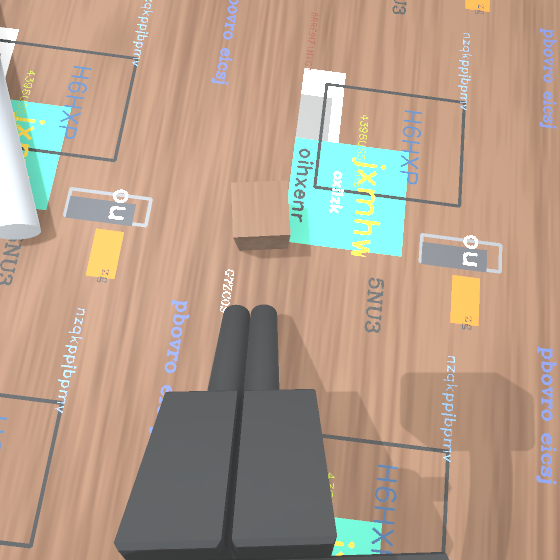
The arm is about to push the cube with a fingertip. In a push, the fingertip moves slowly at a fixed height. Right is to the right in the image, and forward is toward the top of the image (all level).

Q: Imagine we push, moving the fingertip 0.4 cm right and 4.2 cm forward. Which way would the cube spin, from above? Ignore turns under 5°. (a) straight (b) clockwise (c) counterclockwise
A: a
